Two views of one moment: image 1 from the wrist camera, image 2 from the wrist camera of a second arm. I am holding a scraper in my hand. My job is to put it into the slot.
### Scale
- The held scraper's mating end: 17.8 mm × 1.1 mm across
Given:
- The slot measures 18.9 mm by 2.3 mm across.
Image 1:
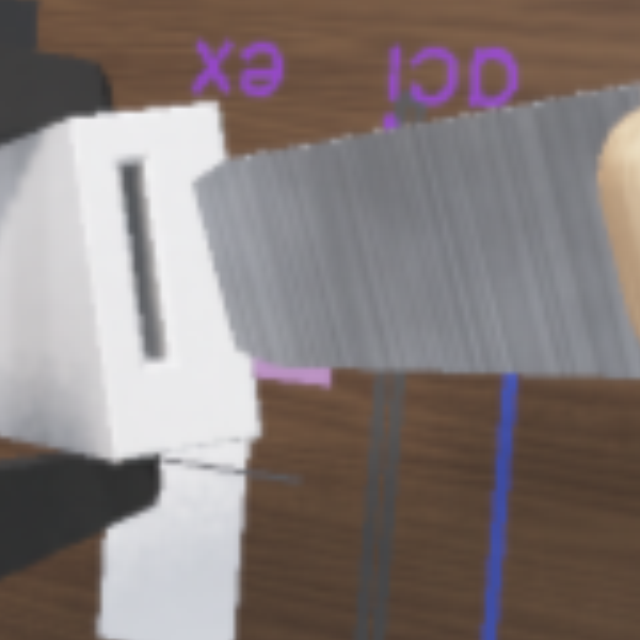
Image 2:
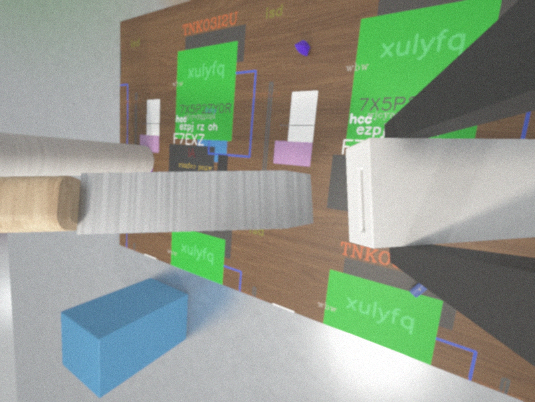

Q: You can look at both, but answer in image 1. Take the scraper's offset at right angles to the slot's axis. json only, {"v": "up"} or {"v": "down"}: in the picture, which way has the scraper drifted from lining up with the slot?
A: {"v": "down"}
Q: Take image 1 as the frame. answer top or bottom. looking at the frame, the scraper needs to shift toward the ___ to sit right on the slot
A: top
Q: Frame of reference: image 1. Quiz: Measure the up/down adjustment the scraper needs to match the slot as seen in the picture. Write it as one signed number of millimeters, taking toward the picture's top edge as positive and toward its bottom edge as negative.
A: +0.9 mm
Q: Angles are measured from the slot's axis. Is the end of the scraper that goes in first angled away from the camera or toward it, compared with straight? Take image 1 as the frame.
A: toward
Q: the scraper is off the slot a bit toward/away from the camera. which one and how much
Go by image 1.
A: away, 1.8 mm
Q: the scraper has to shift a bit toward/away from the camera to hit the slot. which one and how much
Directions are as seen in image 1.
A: toward, 1.8 mm
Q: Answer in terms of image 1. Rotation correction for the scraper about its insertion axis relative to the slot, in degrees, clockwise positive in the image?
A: +8
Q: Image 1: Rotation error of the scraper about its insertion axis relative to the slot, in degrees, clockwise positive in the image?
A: -8
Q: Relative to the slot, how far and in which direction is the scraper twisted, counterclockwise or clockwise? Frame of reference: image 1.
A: It's twisted 8° counterclockwise.
